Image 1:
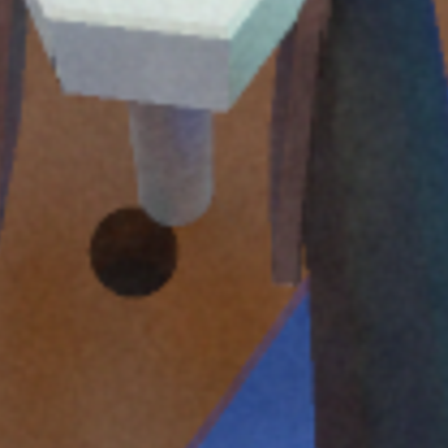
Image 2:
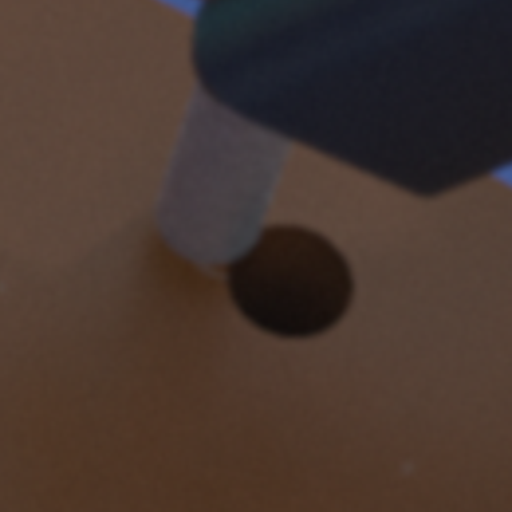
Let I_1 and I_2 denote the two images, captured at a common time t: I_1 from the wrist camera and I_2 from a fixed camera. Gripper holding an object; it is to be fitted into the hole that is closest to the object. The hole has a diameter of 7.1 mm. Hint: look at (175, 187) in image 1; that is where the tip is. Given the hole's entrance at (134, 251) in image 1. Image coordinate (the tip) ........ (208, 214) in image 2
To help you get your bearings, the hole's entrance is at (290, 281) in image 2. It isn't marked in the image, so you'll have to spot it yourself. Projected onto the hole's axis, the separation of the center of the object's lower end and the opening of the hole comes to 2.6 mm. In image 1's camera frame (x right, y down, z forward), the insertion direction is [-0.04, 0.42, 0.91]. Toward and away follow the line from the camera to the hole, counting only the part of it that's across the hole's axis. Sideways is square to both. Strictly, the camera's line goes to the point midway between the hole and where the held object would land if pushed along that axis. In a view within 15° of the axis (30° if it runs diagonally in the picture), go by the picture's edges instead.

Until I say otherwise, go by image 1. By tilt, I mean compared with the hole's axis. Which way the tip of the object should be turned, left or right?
It should be turned to the left.
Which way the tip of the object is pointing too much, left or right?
It points too much to the right.
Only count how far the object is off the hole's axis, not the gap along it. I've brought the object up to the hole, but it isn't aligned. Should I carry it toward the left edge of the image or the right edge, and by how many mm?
The left edge, 3.2 mm
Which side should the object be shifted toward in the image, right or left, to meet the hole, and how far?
Left, 3.2 mm
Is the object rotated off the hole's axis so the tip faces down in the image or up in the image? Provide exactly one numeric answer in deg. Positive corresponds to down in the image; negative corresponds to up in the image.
0
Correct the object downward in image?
Yes
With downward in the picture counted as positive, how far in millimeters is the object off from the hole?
-4.5 mm
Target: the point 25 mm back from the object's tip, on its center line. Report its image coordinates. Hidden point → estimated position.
(171, 111)
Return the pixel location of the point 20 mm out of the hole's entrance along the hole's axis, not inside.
(137, 201)
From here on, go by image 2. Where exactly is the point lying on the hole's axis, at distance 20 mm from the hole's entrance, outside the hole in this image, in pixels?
(347, 121)
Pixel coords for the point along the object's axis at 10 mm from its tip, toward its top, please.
(233, 142)
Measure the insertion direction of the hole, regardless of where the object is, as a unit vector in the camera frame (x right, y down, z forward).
[0.03, 0.51, 0.86]
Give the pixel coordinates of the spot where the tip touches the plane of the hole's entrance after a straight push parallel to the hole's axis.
(201, 235)
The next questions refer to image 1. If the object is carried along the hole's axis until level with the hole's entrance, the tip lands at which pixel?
(174, 194)
